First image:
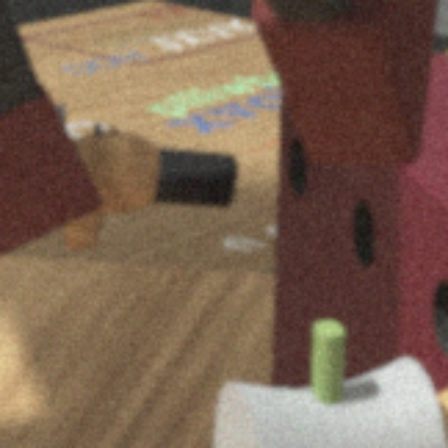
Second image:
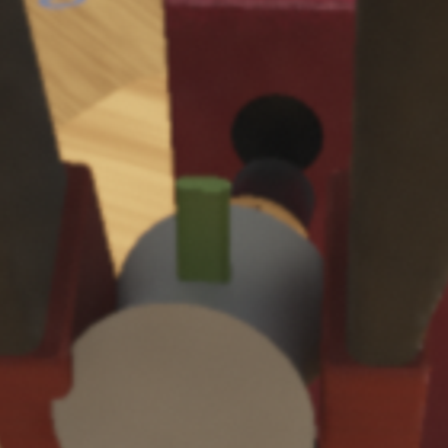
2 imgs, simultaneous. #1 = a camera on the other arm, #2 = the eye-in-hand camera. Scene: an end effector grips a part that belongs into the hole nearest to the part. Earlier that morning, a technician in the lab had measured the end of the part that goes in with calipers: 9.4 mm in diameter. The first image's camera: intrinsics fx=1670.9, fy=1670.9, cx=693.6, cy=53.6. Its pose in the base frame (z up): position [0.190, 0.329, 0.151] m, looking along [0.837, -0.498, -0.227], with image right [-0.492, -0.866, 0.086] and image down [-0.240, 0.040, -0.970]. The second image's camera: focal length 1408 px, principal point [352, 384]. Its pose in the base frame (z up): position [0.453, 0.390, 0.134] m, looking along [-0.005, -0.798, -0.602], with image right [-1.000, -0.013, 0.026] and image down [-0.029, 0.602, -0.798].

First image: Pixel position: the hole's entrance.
[297, 167]

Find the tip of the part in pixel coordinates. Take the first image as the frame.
[231, 181]

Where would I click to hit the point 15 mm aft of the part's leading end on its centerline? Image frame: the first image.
[140, 173]

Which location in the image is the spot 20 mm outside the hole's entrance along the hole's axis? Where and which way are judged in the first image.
[180, 176]

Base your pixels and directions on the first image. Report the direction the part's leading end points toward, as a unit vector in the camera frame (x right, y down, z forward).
[0.88, 0.12, 0.45]

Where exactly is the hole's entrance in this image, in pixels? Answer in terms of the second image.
[277, 136]

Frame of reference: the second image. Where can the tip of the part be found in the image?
[272, 198]

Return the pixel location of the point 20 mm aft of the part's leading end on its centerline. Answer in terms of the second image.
[242, 273]

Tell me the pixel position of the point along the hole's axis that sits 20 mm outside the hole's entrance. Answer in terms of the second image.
[266, 226]

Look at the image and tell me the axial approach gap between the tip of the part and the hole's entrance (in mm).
12 mm

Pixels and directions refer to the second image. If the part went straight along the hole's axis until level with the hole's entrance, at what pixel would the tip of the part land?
[278, 148]

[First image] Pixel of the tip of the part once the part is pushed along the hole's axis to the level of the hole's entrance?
[297, 176]

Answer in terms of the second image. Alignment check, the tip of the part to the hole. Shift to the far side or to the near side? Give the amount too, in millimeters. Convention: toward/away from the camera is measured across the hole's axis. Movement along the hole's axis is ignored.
near side, 1 mm

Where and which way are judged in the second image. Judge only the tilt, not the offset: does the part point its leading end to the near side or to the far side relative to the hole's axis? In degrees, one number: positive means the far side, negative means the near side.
8

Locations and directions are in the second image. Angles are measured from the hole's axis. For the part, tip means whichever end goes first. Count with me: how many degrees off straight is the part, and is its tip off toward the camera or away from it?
8 degrees, away from the camera.

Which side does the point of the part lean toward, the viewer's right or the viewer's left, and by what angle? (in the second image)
The viewer's right, 6°

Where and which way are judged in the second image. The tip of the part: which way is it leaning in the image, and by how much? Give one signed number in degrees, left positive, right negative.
-6°

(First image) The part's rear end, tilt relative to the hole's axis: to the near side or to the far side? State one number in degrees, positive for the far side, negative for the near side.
2
